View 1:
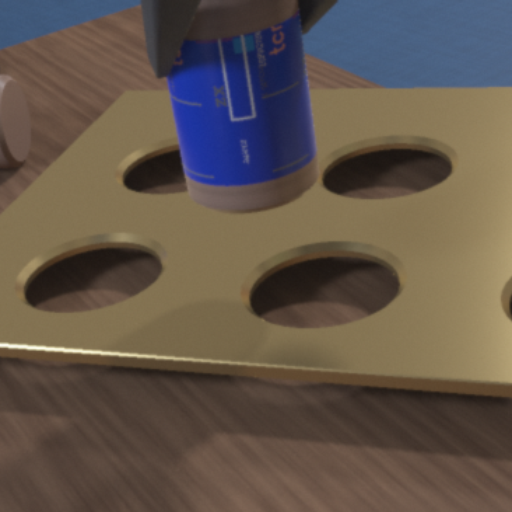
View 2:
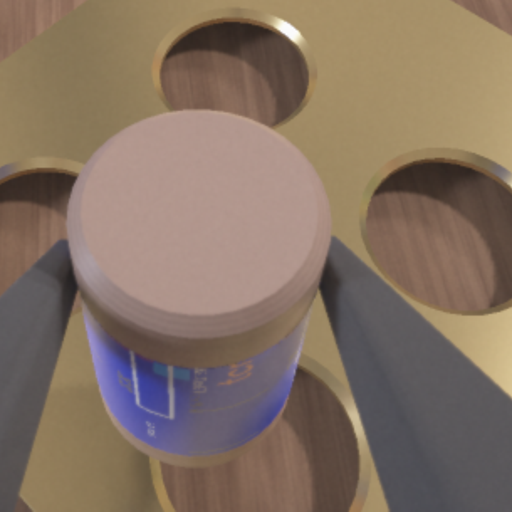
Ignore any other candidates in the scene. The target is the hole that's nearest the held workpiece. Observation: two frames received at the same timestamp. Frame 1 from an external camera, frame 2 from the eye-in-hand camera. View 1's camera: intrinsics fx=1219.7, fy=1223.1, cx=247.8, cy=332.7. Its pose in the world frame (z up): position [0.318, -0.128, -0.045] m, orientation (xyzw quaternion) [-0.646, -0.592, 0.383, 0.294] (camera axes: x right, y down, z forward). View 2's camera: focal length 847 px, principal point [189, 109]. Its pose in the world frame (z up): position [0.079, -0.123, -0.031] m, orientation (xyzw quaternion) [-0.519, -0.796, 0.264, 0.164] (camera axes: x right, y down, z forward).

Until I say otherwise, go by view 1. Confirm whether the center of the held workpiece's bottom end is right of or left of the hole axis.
left

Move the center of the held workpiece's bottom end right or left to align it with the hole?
right

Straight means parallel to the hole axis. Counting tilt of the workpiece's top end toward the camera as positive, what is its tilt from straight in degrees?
-3°

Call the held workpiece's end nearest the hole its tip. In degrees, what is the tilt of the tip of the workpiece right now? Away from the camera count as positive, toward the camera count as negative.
-3°
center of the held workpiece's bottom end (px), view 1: [254, 188]
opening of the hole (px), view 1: [323, 282]
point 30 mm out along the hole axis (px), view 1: [309, 182]
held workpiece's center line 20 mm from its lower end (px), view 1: [243, 115]
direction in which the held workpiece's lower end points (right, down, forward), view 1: [0.15, 0.86, 0.50]
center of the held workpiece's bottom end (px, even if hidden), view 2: [194, 371]
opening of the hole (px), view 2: [259, 449]
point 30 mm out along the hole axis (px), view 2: [269, 404]
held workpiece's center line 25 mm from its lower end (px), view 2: [196, 310]
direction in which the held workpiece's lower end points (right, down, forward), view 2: [-0.01, 0.62, 0.78]
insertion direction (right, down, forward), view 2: [0.01, 0.59, 0.81]
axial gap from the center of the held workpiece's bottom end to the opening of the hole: 31 mm
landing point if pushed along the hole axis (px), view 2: [195, 421]
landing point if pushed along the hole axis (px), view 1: [271, 289]
